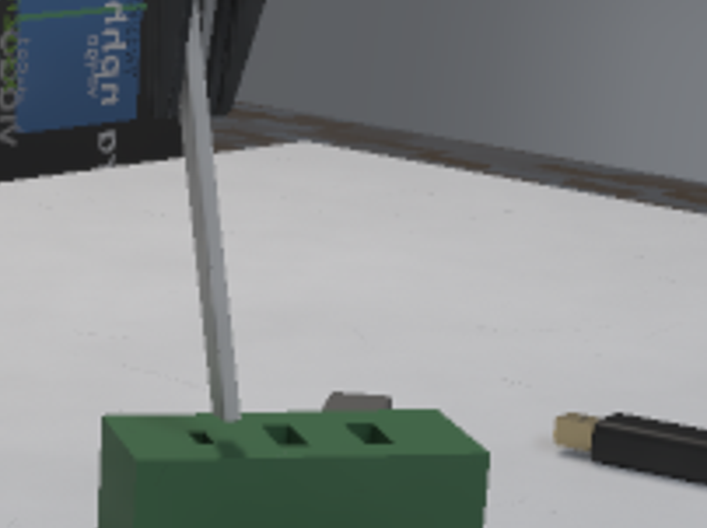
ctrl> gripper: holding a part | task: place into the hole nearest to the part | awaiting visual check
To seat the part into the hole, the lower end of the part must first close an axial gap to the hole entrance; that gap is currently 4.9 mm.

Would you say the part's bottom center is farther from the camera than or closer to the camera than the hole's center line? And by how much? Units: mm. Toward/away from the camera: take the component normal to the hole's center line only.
Can't tell exactly from this view: probably between 6.0 mm closer and 5.0 mm farther. A closer look or another angle would help.
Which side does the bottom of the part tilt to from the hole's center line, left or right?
right
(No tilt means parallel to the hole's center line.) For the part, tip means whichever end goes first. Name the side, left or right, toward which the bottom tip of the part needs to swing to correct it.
left
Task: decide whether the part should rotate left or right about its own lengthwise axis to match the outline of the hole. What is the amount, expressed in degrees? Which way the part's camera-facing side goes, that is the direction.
Unclear from this view: probably between 22 deg left and 13 deg right. A closer look or another angle would help.
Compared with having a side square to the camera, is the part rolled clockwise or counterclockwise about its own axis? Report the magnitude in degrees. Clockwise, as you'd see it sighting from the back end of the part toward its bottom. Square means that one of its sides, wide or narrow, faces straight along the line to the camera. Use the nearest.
Hard to tell from this view: probably between 4 deg counterclockwise and 39 deg counterclockwise. A closer look or another angle would help.
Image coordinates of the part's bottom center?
(226, 417)
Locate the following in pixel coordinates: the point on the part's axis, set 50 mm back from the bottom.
(198, 155)
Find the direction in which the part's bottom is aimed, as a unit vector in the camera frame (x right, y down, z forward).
[0.15, 0.94, 0.31]
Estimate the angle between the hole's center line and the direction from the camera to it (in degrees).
75 deg
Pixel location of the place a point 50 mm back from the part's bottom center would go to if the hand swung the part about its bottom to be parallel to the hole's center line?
(242, 153)
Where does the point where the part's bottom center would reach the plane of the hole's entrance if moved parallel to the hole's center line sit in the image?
(225, 442)
